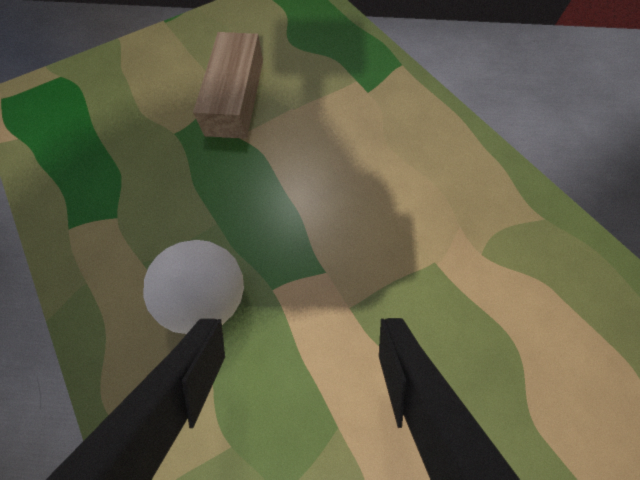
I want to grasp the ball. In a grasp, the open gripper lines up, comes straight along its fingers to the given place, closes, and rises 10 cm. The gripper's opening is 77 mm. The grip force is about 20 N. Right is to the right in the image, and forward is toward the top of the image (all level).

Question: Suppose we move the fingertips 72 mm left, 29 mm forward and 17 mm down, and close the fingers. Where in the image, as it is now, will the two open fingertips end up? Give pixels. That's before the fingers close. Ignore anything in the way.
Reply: (114, 288) and (246, 288)

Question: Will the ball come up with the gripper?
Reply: Yes.
